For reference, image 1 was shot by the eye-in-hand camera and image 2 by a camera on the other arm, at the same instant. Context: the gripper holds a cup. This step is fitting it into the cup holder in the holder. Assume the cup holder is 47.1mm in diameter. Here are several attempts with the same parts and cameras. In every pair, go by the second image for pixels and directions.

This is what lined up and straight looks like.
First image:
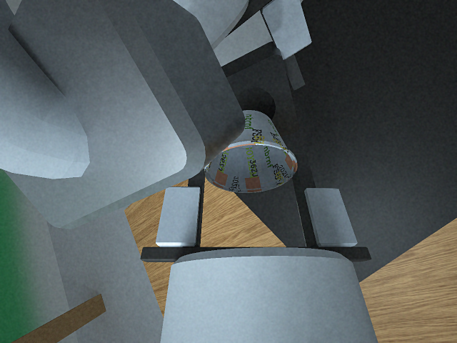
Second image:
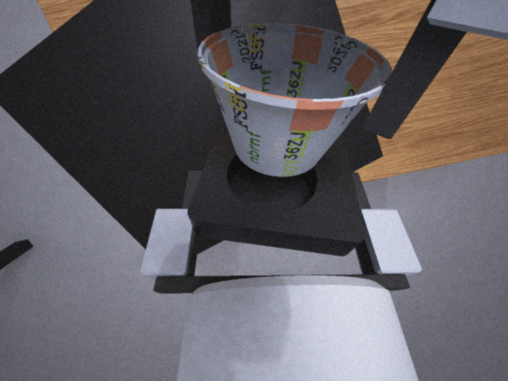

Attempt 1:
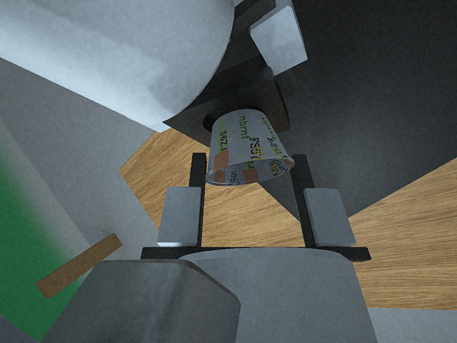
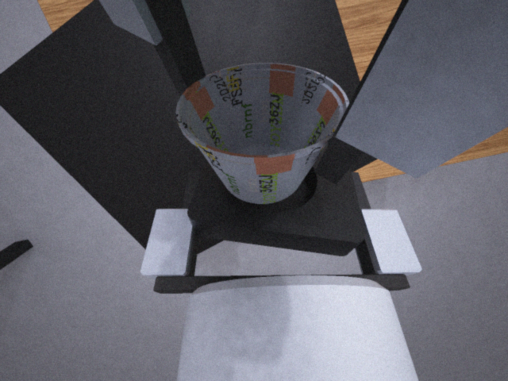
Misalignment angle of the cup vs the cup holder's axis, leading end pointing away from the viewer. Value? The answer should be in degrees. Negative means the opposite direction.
1
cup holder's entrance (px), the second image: [272, 173]

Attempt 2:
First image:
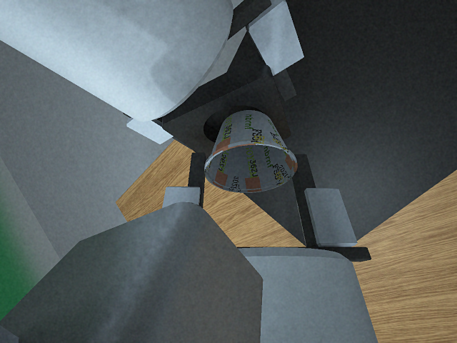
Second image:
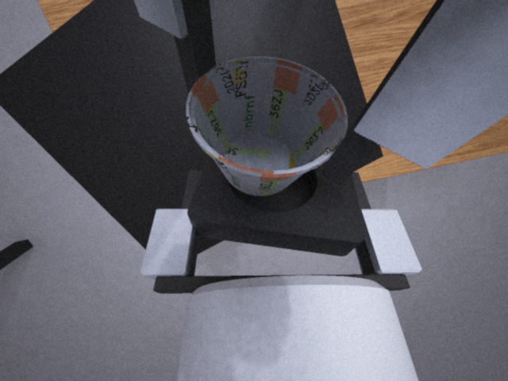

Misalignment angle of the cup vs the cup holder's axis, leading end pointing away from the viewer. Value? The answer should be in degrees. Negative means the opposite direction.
11
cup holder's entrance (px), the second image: [272, 173]

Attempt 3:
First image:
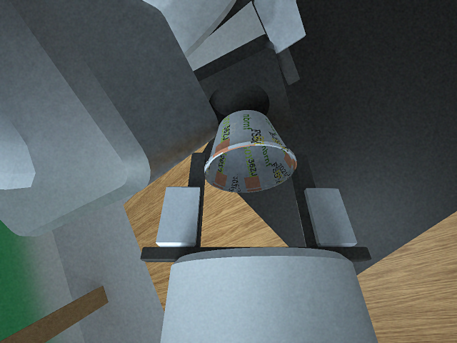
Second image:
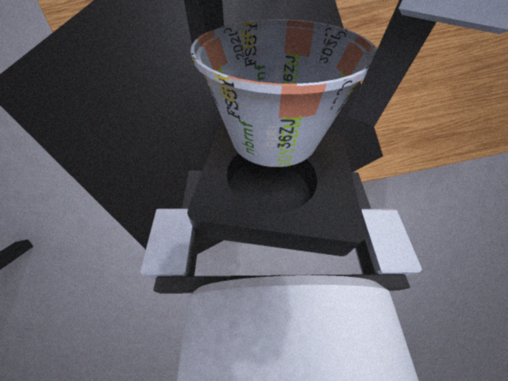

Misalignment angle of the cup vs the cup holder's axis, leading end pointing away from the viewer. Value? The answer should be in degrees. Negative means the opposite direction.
0
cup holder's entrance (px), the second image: [272, 173]
